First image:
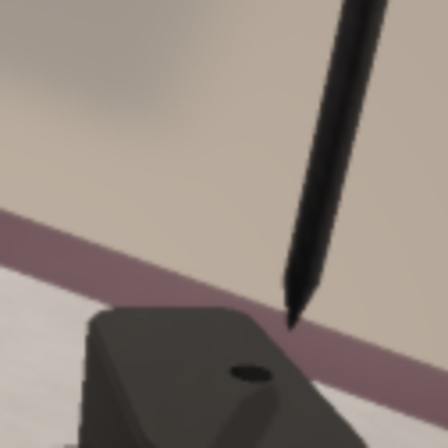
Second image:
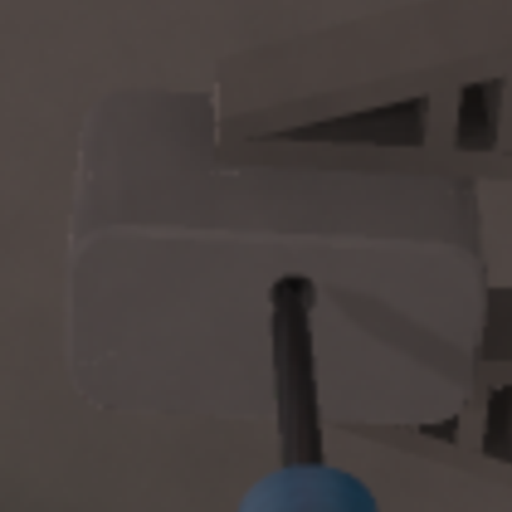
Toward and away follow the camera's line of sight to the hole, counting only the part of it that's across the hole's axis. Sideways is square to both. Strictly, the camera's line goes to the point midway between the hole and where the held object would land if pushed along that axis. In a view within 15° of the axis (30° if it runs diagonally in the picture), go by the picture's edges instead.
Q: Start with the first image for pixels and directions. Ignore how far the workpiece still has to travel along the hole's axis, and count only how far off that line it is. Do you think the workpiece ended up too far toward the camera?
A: No

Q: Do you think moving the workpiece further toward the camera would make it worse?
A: No

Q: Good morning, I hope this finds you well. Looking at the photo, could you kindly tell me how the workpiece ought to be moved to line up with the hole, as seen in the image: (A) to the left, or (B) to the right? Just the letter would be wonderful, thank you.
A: A

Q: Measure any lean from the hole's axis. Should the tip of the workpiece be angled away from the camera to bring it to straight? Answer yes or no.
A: no
